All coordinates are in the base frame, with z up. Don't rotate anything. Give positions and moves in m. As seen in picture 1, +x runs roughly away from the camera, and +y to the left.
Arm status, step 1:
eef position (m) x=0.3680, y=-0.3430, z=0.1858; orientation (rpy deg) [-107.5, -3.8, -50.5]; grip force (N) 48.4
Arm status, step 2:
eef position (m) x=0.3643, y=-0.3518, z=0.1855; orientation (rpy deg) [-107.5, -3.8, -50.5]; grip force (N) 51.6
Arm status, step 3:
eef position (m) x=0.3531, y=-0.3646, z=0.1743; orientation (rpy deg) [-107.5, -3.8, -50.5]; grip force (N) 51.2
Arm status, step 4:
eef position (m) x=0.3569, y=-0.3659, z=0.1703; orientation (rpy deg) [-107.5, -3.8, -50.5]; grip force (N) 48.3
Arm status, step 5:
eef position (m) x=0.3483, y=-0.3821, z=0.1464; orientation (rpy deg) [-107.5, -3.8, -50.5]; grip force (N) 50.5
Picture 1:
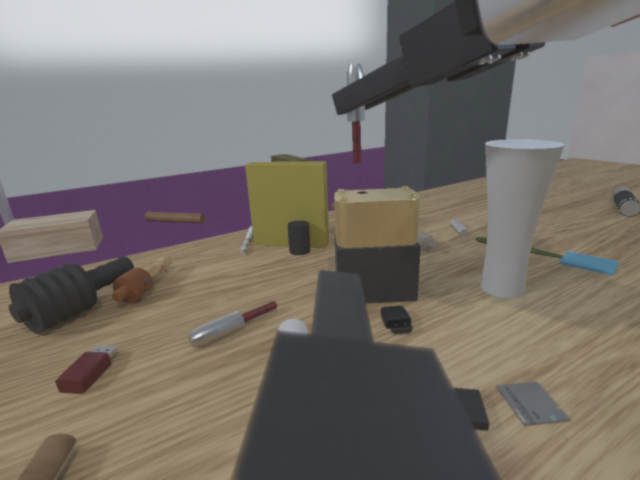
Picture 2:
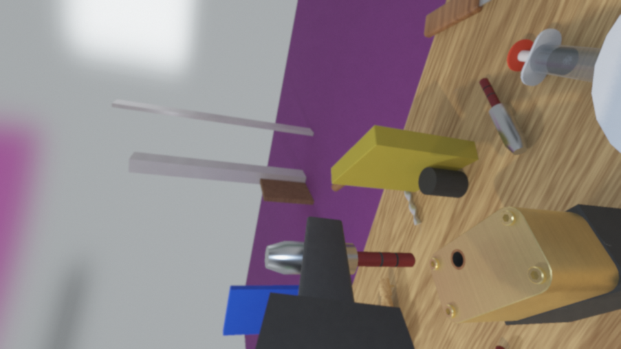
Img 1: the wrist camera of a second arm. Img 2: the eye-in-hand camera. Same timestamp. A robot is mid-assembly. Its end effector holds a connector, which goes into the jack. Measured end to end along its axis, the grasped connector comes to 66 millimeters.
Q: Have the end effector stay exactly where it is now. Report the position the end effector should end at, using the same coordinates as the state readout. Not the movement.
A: x=0.3483, y=-0.3821, z=0.1464
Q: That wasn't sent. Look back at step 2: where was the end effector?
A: x=0.3643, y=-0.3518, z=0.1855
